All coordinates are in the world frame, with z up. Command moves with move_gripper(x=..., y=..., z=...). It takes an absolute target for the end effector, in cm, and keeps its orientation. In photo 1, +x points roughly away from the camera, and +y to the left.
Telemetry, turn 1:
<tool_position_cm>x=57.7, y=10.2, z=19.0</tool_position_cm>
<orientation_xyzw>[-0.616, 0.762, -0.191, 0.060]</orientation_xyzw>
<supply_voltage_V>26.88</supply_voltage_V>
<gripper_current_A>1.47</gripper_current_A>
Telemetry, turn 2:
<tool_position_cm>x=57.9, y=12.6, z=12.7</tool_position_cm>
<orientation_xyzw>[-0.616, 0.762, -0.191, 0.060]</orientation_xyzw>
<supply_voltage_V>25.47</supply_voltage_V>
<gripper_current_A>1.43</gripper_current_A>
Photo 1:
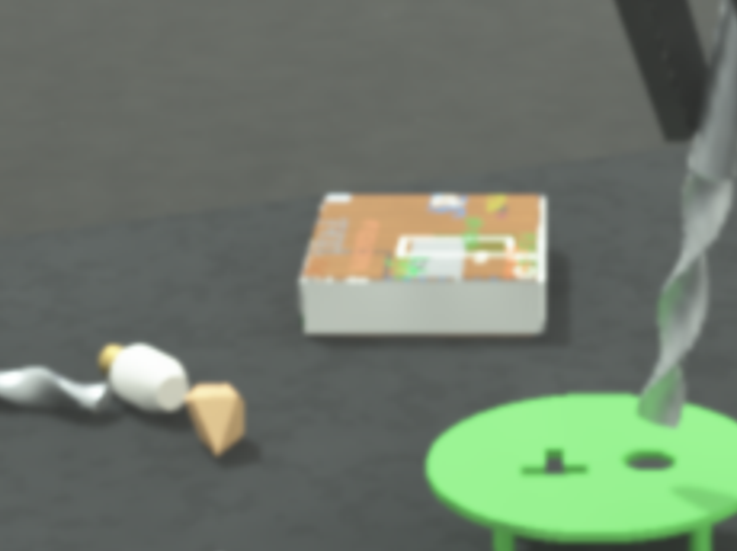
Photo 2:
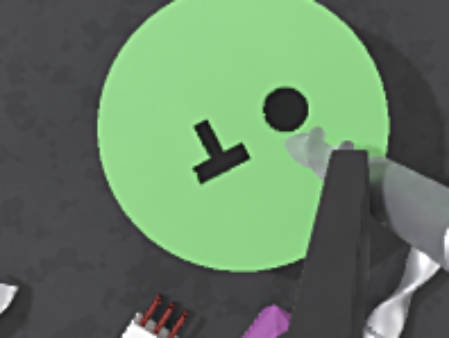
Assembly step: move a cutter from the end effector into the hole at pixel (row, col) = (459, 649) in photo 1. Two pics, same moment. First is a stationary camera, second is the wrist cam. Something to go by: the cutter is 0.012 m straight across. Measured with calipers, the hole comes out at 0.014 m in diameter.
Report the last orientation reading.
[-0.616, 0.762, -0.191, 0.060]

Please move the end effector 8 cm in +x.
move_gripper(x=65.9, y=12.6, z=12.7)
